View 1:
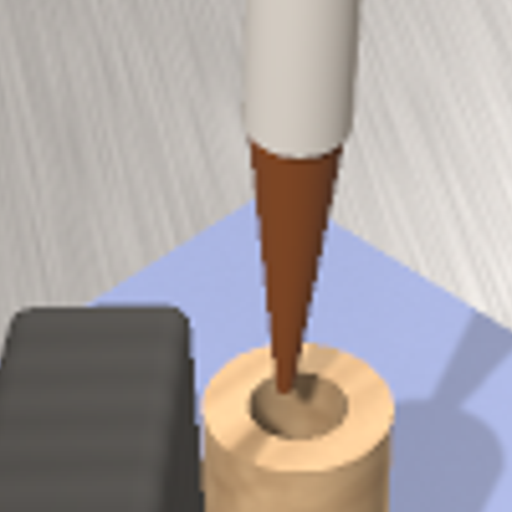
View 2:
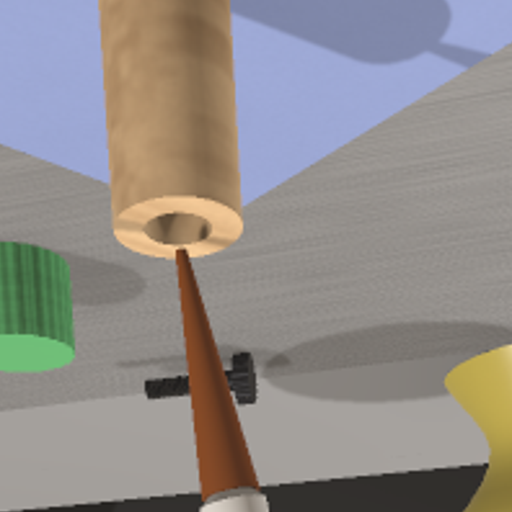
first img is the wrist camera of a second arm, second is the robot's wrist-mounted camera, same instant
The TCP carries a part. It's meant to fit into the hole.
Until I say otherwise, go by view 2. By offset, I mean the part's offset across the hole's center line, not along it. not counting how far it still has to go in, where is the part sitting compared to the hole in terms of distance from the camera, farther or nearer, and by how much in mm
farther, 1 mm
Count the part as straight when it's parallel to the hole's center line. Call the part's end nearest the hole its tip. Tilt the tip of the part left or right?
Right
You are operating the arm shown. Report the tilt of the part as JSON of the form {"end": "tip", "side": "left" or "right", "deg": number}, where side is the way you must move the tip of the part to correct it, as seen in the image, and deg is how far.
{"end": "tip", "side": "right", "deg": 8.2}
